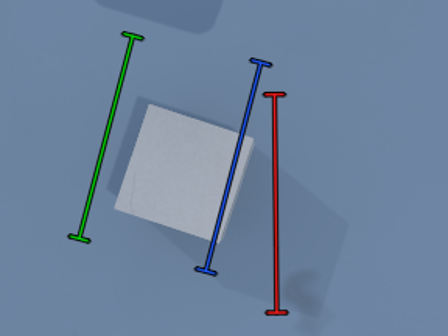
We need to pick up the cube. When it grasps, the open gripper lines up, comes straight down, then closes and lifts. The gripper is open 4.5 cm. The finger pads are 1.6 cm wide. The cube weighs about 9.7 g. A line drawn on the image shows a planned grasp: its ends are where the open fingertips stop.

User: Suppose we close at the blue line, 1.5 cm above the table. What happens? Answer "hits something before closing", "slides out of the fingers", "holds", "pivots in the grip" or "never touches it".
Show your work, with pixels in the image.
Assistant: Open fingertips: [205, 271] and [260, 62]
Way in: clear.
The fingers overlap it by 0.7 cm from their tips.
Width at the pads: 2.1 cm
Once gripped, the pads press on it head-on.
Weight: about 9.7 g
Center of mass: [188, 174], 0.8 cm horizontally from the middle of where it's gripped
The pads can hold that.
Answer: holds
